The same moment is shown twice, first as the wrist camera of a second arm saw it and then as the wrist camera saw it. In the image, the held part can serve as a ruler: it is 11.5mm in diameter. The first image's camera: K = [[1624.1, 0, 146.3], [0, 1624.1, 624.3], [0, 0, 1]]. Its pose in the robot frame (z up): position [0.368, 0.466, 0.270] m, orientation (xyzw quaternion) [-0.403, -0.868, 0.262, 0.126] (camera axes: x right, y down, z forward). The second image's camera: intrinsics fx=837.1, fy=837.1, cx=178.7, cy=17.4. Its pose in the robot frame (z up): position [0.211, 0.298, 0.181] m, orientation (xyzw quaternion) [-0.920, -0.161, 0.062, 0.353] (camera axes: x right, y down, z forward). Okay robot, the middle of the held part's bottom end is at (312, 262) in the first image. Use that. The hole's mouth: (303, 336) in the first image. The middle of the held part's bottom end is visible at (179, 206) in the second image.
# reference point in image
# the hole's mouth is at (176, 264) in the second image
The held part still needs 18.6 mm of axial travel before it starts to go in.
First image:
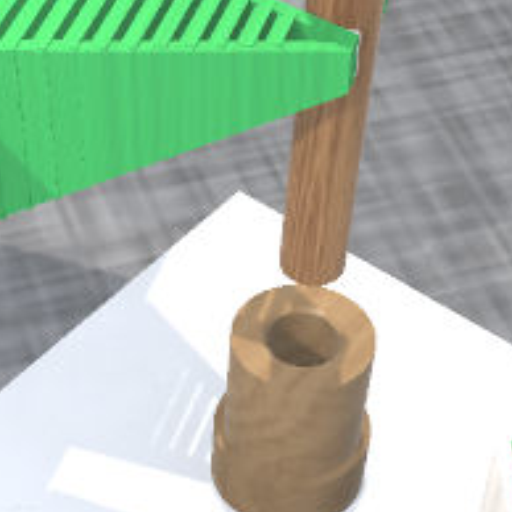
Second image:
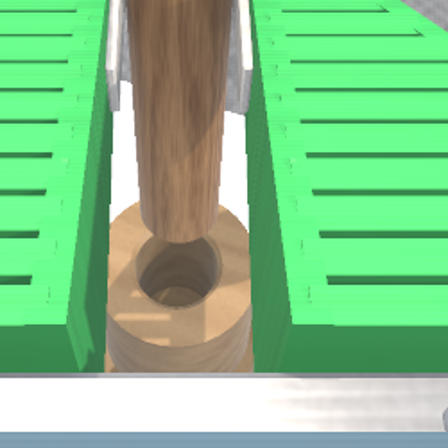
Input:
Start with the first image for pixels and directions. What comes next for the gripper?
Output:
It's lined up and straight, so push it straight in.
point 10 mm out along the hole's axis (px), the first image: (308, 296)
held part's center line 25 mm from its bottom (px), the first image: (326, 146)
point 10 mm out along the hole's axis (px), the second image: (176, 235)
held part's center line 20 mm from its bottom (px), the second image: (179, 128)
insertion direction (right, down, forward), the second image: [0.00, 0.67, 0.74]
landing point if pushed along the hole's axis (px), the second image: (179, 263)
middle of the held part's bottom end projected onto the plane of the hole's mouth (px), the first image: (302, 338)
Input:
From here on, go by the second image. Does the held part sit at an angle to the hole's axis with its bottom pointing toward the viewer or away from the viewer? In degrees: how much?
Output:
0.0 degrees
